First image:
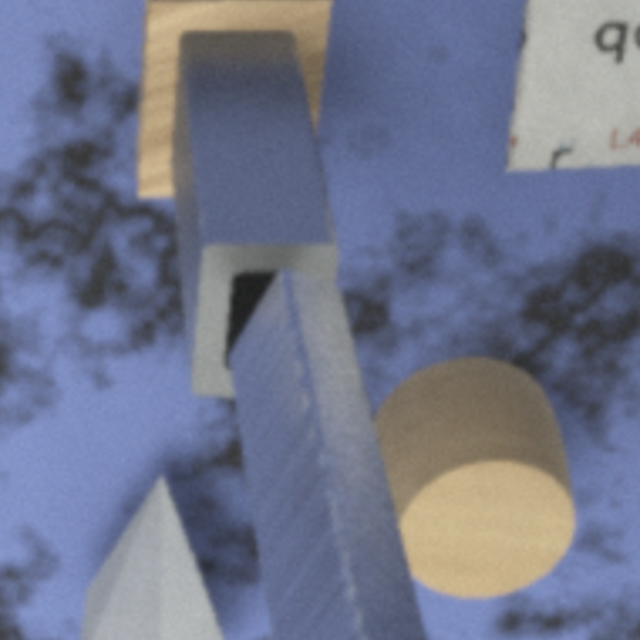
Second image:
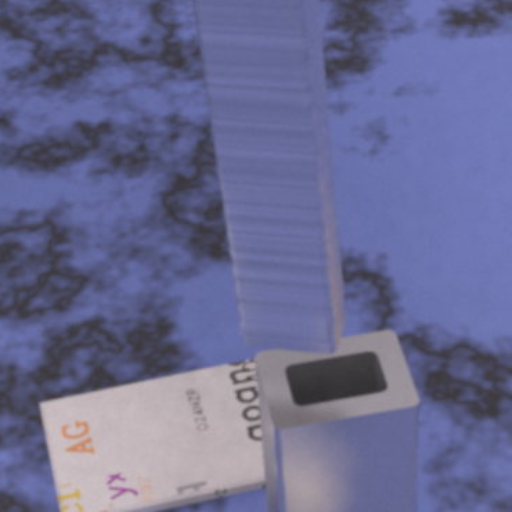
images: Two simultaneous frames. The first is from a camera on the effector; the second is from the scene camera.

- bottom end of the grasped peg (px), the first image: (284, 327)
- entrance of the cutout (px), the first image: (263, 322)
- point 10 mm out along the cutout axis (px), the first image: (270, 372)
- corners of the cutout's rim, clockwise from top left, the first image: (231, 271), (305, 271), (293, 371), (222, 371)
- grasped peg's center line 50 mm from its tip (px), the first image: (341, 610)
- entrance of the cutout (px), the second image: (336, 378)
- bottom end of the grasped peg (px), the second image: (294, 329)
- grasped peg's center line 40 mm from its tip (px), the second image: (265, 74)
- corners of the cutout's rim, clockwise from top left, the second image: (283, 365), (375, 349), (389, 391), (294, 407)
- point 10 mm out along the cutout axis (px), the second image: (334, 324)
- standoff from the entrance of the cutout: 9.1 mm
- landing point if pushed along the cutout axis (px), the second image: (297, 378)
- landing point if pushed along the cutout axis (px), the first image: (277, 282)
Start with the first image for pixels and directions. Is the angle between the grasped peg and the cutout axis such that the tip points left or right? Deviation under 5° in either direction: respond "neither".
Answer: neither
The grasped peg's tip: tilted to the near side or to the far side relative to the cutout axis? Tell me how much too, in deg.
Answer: far side, 2.3°
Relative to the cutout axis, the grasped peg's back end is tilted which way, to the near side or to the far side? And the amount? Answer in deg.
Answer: near side, 2.3°
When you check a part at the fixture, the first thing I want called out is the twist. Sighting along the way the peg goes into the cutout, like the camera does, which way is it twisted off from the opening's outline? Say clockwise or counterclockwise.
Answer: clockwise
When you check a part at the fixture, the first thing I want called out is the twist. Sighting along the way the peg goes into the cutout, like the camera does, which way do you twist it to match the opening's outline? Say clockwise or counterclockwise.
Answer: counterclockwise
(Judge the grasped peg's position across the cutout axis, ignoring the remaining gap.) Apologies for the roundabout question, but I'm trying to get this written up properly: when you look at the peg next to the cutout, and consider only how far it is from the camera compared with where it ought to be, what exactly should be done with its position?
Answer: Move it farther from the camera
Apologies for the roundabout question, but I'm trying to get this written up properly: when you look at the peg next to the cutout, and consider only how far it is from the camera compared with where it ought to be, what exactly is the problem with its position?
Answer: It's too close to the camera
